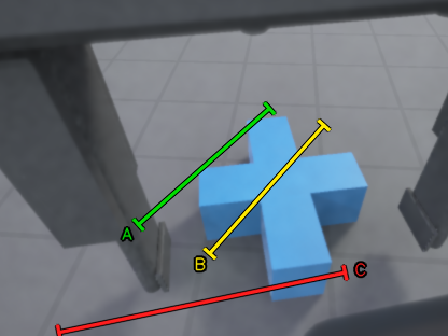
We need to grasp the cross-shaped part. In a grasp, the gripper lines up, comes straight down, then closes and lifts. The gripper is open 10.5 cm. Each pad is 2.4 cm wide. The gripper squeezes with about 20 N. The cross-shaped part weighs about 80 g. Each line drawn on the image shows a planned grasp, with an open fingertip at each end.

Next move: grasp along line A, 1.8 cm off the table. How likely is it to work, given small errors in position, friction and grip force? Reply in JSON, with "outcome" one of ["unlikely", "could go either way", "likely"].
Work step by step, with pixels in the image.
Open fingertips: (138, 224) and (269, 108)
Way in: clear.
The fingers overlap it by 1.0 cm from their tips.
They only catch its edge, so the first finger pushes it aside.
Answer: {"outcome": "unlikely"}
